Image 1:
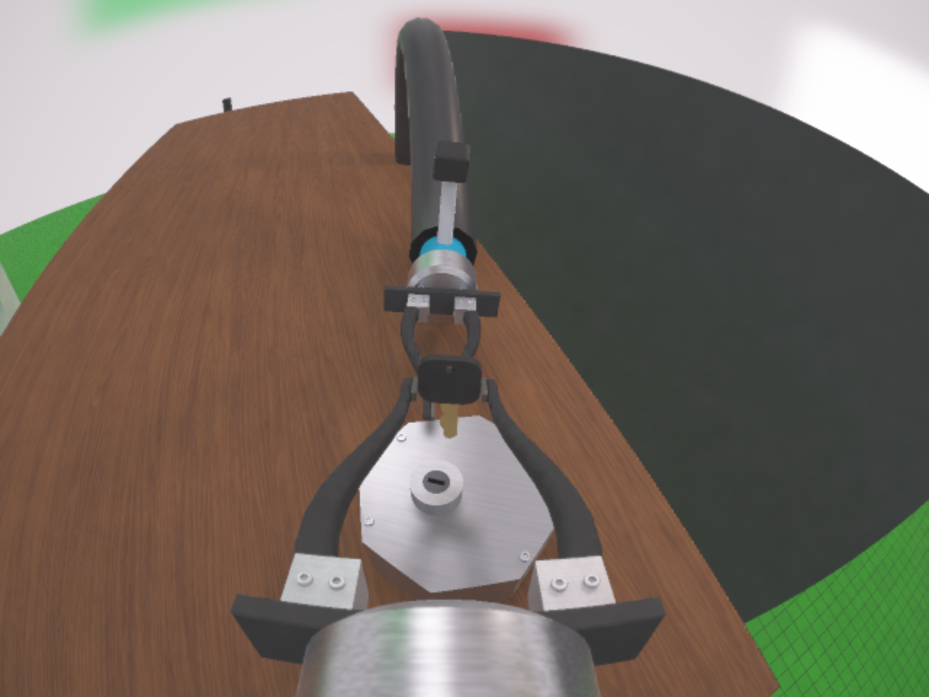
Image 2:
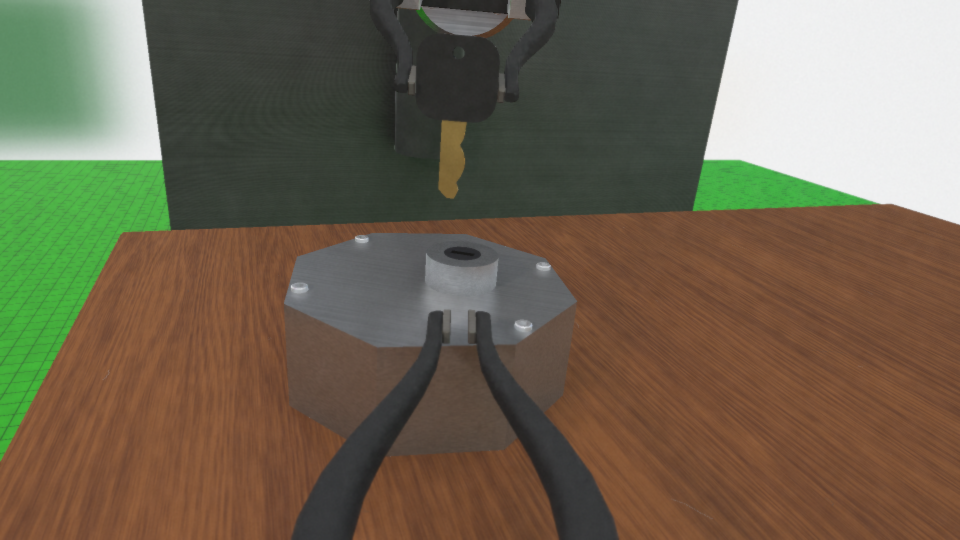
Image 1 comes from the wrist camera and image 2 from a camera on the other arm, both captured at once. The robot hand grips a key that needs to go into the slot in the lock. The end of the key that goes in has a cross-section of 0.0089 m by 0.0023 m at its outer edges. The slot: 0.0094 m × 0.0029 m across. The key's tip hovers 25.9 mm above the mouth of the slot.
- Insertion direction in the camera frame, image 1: [-0.04, 0.74, 0.67]
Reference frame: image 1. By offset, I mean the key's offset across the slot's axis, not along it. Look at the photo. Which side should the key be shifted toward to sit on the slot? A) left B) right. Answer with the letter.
A
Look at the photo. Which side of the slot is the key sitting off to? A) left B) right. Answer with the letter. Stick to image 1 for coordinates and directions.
B
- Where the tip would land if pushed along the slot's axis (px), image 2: (446, 263)
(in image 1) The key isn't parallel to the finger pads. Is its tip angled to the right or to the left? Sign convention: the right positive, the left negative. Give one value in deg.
-1
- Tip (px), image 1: (448, 436)
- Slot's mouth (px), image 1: (436, 481)
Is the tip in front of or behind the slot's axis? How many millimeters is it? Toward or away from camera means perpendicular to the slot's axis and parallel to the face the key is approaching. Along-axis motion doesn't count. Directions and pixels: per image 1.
Behind, 12 mm
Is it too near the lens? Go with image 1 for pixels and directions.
No
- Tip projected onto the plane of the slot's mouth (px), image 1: (447, 463)
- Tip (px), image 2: (450, 197)
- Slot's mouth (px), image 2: (462, 253)
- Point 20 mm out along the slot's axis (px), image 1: (435, 461)
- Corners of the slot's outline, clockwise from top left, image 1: (428, 477), (445, 481), (444, 485), (427, 482)
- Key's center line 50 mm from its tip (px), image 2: (459, 51)
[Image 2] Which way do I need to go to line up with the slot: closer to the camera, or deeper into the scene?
Deeper into the scene.
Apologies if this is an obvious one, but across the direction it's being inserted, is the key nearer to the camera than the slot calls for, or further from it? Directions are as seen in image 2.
nearer
